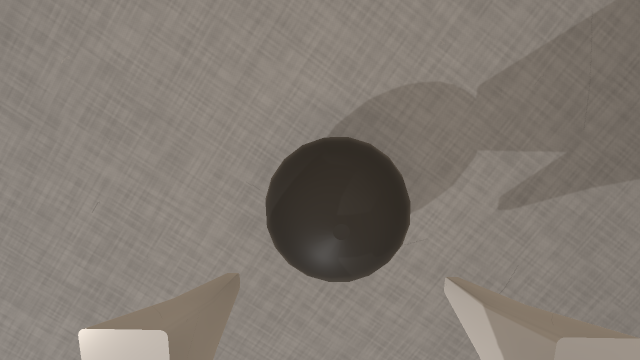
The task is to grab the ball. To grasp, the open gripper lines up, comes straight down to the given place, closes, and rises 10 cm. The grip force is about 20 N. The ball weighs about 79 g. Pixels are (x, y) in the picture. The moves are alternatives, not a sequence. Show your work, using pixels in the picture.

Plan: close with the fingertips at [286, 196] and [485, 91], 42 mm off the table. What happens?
Way in: a finger hits the ball at [286, 211].
Answer: A finger hits the ball on the way in.

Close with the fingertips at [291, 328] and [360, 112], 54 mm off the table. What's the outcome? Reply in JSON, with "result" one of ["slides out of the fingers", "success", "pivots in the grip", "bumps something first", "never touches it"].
Way in: clear.
The fingers overlap it by 9 mm from their tips.
They meet a corner or a slope.
That's too steep for friction to hold.
Answer: {"result": "slides out of the fingers"}

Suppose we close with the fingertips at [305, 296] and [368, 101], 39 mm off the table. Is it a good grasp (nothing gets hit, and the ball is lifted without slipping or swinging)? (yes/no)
Way in: clear.
The fingers overlap it by 24 mm from their tips.
Width at the pads: 60 mm
Once gripped, the pads press on it about 10° from head-on.
Weight: about 79 g
Center of mass: [336, 207], 2 mm horizontally from the middle of where it's gripped
The pads can hold that.
Answer: yes

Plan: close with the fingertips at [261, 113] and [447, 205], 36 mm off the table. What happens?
Way in: clear.
The fingers overlap it by 21 mm from their tips.
They meet a corner or a slope.
That's too steep for friction to hold.
Answer: It slips out as the fingers close.

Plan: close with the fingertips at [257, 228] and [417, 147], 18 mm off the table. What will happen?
Way in: clear.
The fingers overlap it by 45 mm from their tips.
Width at the pads: 62 mm
Once gripped, the pads press on it head-on.
Weight: about 79 g
Center of mass: [336, 207], 5 mm horizontally from the middle of where it's gripped
The pads can hold that.
Answer: It's held firmly, and lifts cleanly.
